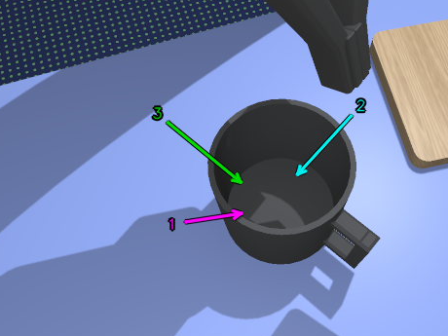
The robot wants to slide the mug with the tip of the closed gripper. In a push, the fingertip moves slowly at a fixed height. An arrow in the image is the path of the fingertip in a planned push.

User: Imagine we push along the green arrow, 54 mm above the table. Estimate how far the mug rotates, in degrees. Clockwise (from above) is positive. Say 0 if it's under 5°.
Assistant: -10
